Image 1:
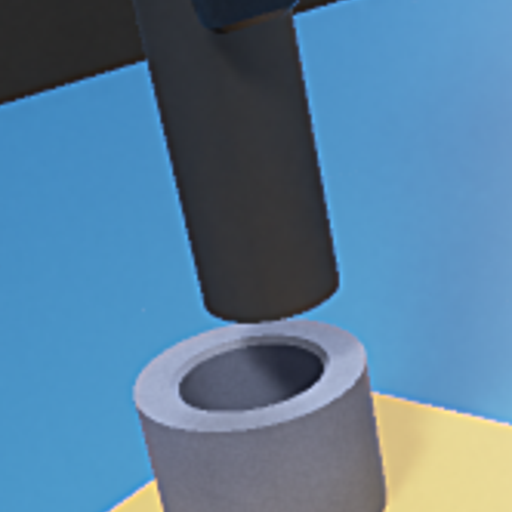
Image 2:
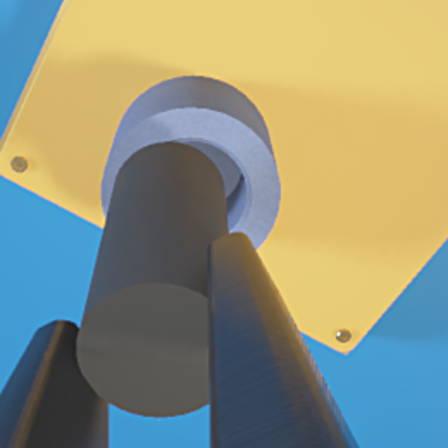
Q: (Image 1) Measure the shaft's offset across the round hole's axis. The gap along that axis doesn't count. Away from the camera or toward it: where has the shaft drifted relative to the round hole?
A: Away from it
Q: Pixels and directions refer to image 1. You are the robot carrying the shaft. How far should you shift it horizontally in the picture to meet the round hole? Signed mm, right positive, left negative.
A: -6 mm
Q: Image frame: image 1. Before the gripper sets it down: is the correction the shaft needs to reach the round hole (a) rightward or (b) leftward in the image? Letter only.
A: b
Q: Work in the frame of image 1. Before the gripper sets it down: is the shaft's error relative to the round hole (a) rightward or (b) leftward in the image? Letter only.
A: a
